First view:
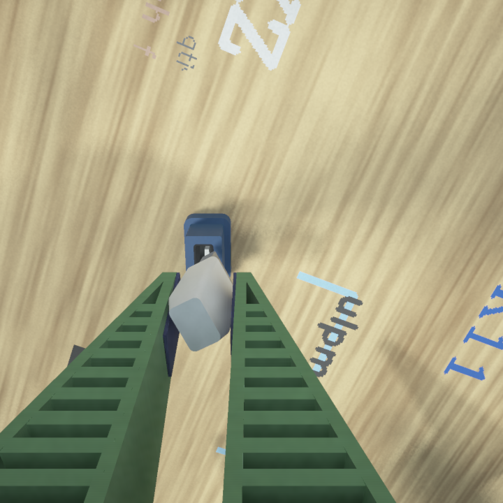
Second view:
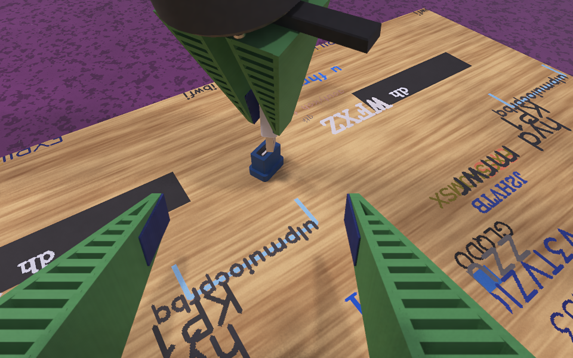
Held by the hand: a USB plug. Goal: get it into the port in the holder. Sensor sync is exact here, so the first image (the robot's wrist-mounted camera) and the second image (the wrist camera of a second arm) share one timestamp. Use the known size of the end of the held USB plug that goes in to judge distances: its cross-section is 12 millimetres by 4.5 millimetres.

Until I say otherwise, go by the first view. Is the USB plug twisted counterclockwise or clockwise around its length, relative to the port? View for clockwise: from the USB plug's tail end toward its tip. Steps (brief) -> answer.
Across its tip, its midline runs from [208, 253] to [227, 287]
Matched to the port, that would run from [217, 251] to [218, 289]
So it's rolled about 28° counterclockwise
=> counterclockwise
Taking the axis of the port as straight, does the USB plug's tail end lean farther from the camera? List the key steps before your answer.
Tip at [218, 271]
30 mm back along its center line: [202, 307]
If it were straight, that would be at [210, 317]
The difference has a component of 7.8 px closer to the camera
At about 3.7 px/mm, that's 7.8 / 3.7 = 2.1 mm
Its tail end leans asin(2.1 / 30) = 4° that way, so its tip points farther from the camera
=> no
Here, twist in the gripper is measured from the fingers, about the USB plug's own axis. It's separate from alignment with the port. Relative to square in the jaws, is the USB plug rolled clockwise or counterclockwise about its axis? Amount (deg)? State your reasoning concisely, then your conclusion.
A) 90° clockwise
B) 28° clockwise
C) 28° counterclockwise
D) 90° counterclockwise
Across its tip, its midline runs from [208, 253] to [227, 287]
Square in the fingers, that would run from [217, 251] to [218, 289]
So it's rolled about 28° counterclockwise
=> C
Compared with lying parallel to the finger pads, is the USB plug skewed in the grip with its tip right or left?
right
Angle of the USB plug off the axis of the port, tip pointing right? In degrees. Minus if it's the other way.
+4
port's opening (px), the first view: [204, 264]
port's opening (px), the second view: [265, 149]
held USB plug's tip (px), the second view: [271, 146]
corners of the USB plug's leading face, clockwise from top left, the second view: [269, 140], [275, 140], [273, 152], [266, 152]
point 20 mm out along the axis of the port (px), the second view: [264, 125]
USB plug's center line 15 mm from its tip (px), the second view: [270, 126]
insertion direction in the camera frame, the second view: [0.00, 0.65, 0.76]
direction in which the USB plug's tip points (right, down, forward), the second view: [0.00, 0.72, 0.69]
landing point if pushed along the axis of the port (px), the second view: [271, 151]
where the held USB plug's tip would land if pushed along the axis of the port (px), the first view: [219, 264]
